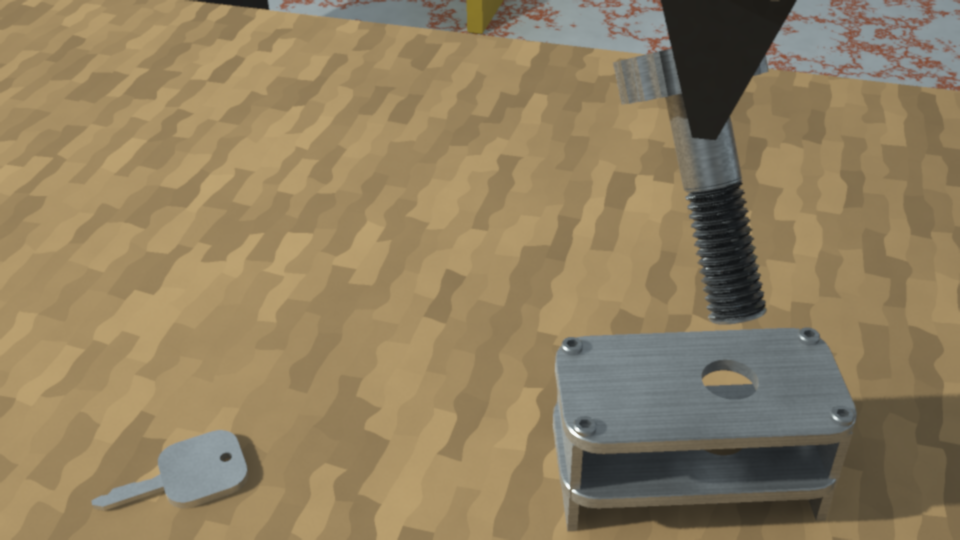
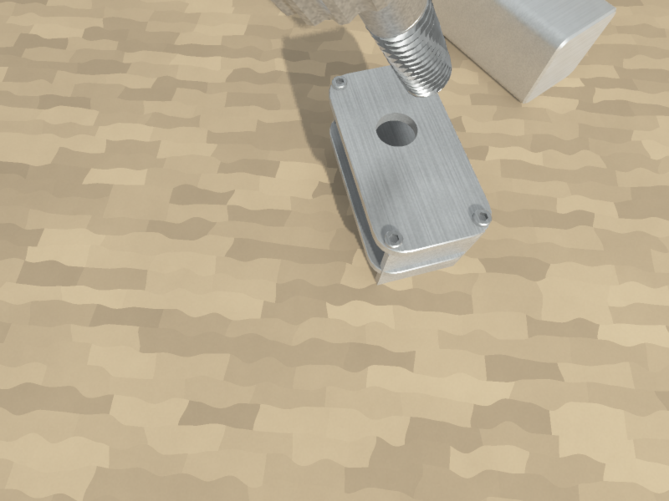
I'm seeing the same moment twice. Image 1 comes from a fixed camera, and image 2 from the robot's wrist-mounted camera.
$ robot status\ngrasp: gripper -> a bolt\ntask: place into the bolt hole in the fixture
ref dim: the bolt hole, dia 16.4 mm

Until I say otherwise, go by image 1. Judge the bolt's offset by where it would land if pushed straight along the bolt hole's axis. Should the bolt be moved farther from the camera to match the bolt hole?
Yes

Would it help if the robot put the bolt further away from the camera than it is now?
Yes

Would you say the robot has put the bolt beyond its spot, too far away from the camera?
No

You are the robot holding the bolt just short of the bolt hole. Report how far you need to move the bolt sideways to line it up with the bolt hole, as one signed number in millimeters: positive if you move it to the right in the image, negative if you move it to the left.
+1 mm

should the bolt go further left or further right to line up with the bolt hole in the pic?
further right

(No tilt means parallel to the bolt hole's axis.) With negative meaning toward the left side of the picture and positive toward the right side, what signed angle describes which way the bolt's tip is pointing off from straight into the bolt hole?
+20°

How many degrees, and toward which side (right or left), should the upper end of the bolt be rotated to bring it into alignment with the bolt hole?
20° to the right

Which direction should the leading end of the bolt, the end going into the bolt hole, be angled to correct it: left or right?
left

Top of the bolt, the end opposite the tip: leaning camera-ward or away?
Away
